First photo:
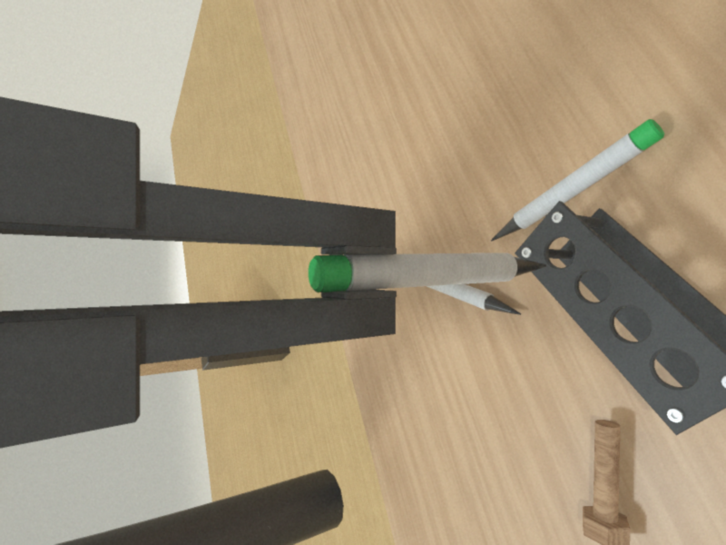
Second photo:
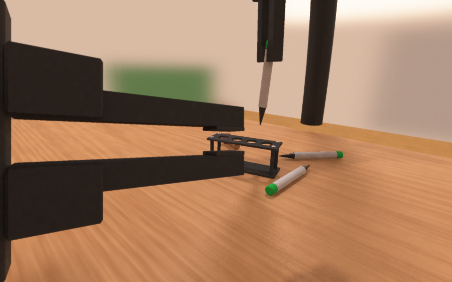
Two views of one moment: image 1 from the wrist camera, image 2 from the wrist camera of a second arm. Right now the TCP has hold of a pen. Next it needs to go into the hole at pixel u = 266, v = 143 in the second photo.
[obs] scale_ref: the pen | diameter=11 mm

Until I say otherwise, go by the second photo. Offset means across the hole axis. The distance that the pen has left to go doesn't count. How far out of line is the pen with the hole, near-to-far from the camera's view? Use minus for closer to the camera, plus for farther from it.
+2 mm
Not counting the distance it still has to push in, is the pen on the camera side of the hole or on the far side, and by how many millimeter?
On the far side, 2 mm.
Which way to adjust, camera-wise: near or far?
Near.
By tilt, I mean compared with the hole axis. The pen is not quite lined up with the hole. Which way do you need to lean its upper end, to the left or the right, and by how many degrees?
To the left, 3.6°
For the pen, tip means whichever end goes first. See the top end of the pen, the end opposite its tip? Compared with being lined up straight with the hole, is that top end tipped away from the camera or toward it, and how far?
Away from the camera, 4.3 degrees.
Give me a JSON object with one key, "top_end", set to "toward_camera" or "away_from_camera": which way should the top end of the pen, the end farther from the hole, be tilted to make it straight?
{"top_end": "toward_camera"}
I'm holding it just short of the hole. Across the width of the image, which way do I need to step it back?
To the right.
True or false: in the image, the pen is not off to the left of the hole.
False
